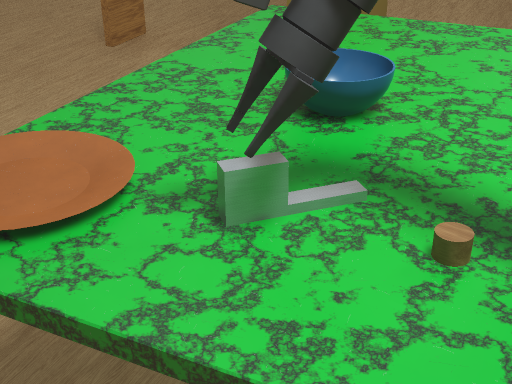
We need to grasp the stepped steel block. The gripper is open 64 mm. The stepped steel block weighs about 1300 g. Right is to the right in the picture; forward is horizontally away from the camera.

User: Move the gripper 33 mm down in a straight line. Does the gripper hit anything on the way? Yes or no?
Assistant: No
